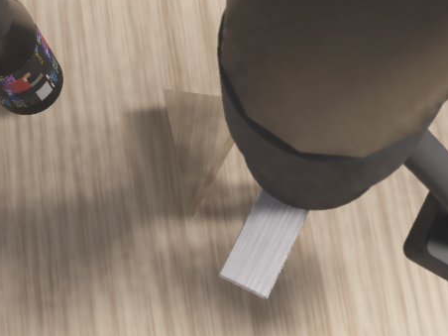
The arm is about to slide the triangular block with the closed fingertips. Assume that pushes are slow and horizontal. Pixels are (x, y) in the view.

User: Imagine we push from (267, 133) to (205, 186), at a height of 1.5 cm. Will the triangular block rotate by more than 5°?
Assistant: Yes.
